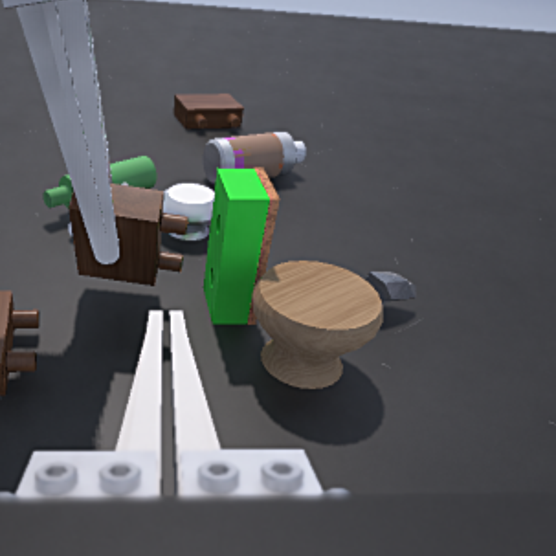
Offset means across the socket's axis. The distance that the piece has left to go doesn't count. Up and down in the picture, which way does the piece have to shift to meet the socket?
Down
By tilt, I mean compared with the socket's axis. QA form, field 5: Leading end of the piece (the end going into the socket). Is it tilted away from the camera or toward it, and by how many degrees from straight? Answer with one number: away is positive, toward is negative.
-9°
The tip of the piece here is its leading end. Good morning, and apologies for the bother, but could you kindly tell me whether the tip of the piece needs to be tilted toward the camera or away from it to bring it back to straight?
Away
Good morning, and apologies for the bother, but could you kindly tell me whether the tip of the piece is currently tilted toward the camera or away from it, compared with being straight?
Toward
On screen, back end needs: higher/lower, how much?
Lower, 8°
